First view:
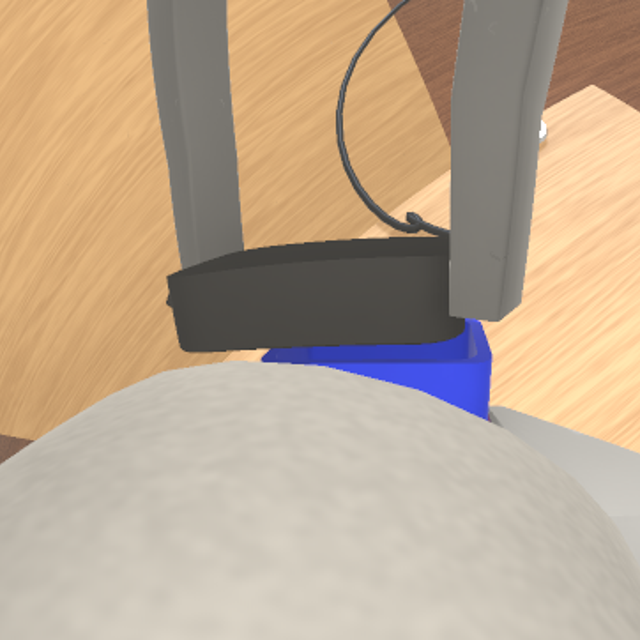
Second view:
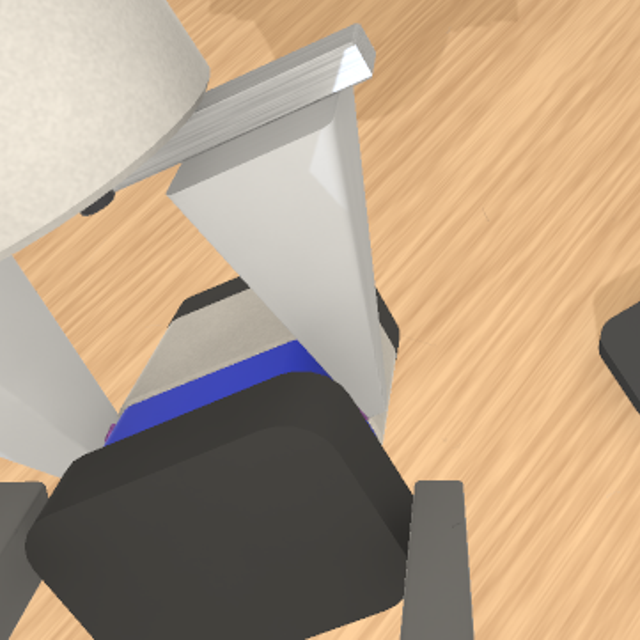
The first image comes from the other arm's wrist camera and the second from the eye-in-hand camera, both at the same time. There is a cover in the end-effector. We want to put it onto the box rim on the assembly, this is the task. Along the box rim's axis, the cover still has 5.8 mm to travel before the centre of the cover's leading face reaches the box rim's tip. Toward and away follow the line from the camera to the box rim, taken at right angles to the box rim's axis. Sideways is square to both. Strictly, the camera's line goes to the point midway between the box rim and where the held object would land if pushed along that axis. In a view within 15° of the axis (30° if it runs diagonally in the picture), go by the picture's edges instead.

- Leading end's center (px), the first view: [327, 315]
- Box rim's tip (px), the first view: [379, 336]
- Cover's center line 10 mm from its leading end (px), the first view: [322, 260]
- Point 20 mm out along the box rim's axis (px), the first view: [376, 232]
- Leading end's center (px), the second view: [242, 500]
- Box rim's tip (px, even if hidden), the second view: [221, 514]
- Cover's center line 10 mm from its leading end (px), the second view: [225, 552]
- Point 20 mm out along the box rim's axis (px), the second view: [182, 621]
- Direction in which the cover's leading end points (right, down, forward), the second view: [-0.01, -0.37, 0.93]
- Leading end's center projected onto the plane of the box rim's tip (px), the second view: [251, 472]
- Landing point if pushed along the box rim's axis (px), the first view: [330, 345]

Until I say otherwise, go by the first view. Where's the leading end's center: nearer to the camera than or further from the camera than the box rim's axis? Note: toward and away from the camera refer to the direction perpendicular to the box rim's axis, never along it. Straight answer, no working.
Nearer

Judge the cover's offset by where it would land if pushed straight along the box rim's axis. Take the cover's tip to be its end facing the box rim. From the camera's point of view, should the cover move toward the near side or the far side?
Toward the far side.

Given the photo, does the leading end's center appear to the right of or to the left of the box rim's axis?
Left

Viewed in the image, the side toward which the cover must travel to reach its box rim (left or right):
Right

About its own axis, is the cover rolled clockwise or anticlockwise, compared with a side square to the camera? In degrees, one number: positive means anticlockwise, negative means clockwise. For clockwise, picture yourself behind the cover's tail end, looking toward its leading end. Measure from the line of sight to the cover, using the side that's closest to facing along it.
-14.8

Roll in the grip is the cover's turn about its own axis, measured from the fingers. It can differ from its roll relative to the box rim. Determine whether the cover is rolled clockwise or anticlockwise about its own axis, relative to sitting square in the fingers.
Anticlockwise

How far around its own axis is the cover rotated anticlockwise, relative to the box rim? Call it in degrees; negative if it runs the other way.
0.5

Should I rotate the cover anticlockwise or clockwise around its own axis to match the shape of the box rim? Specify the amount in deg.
Clockwise, 0.5 deg

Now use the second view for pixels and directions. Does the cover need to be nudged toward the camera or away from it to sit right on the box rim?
Away from it
